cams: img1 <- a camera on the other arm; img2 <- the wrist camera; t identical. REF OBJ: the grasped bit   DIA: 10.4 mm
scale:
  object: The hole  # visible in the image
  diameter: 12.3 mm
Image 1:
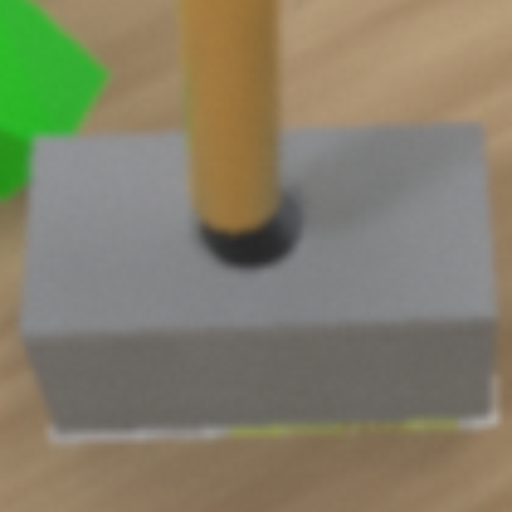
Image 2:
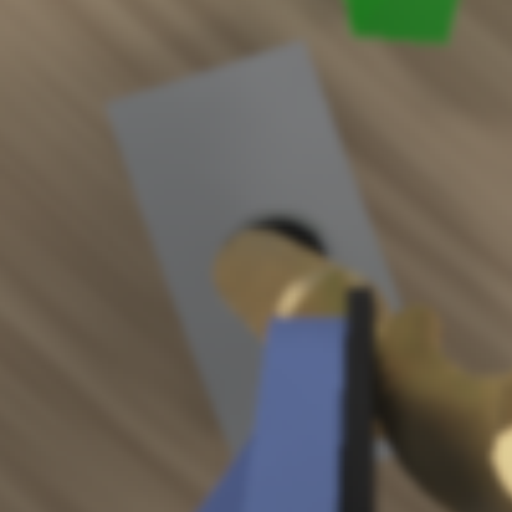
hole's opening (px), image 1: [251, 219]
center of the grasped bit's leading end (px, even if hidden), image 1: [235, 199]
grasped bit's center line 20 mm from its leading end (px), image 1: [231, 83]
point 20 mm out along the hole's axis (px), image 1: [237, 129]
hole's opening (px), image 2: [279, 266]
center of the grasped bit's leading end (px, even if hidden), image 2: [256, 271]
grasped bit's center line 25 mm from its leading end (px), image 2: [290, 296]
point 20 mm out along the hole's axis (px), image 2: [281, 281]
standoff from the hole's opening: 9.5 mm
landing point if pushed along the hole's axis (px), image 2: [256, 265]
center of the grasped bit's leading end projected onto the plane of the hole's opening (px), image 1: [241, 239]
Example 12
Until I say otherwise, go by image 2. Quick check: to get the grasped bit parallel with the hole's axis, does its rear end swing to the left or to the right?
left
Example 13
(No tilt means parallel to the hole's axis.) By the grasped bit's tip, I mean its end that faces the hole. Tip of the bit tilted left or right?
Left
